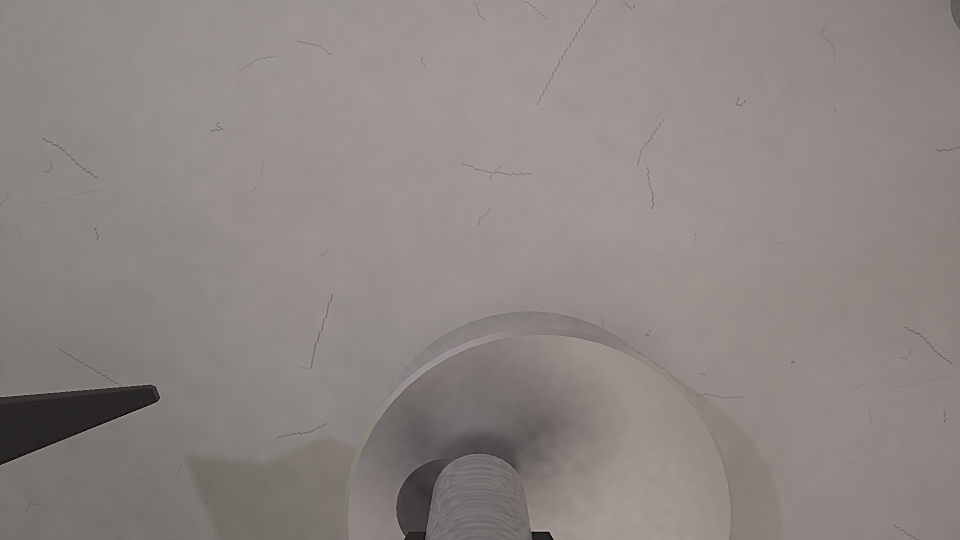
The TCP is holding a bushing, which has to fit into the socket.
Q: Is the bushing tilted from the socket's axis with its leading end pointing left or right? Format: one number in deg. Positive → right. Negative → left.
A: 0.0
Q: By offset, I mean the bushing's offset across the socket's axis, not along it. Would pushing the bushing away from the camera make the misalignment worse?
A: No
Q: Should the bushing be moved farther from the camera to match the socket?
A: Yes
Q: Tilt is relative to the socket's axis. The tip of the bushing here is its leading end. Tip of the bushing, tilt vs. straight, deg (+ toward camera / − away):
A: 2.7°
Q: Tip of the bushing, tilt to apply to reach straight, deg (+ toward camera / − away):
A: -2.7°
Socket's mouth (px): [448, 509]
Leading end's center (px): [478, 497]
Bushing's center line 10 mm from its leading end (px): [478, 526]
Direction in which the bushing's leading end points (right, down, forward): [0.00, -0.12, 0.99]
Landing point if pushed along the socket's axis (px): [478, 483]
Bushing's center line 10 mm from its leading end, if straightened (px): [478, 524]
